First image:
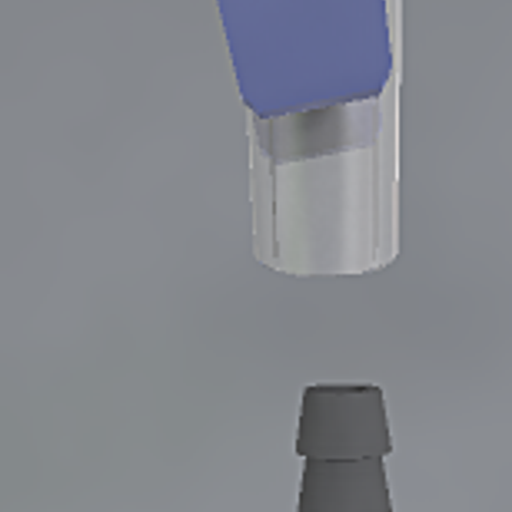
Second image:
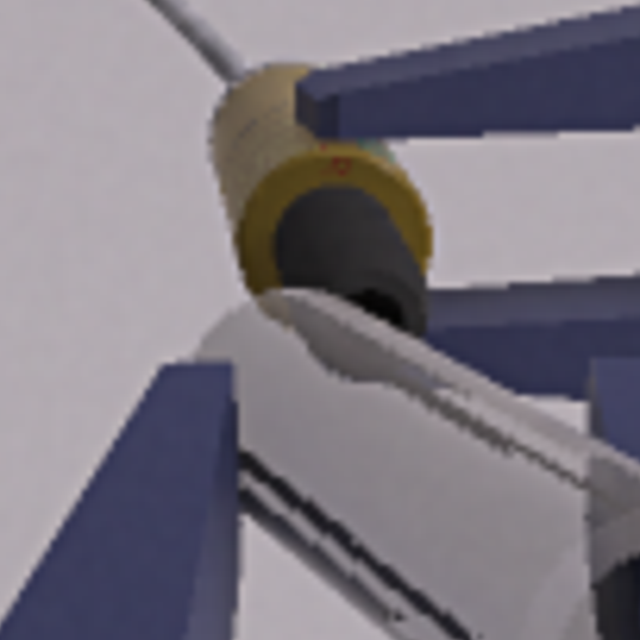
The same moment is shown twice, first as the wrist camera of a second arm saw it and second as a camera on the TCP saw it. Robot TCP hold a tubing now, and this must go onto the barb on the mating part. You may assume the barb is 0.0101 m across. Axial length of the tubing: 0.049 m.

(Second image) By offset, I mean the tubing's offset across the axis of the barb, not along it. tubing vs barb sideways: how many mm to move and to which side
6.7 mm, right
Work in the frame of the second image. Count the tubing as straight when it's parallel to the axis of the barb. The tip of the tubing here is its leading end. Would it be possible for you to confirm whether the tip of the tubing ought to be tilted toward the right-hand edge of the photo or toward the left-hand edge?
It ought to be tilted toward the right-hand edge.
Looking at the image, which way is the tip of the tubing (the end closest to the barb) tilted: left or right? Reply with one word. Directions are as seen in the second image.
left
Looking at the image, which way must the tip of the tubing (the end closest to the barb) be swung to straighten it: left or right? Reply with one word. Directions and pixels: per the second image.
right
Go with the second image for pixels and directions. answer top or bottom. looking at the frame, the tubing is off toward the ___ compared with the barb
bottom
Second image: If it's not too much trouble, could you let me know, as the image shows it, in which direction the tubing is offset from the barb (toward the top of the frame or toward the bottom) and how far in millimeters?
Toward the bottom of the frame, 1.6 mm
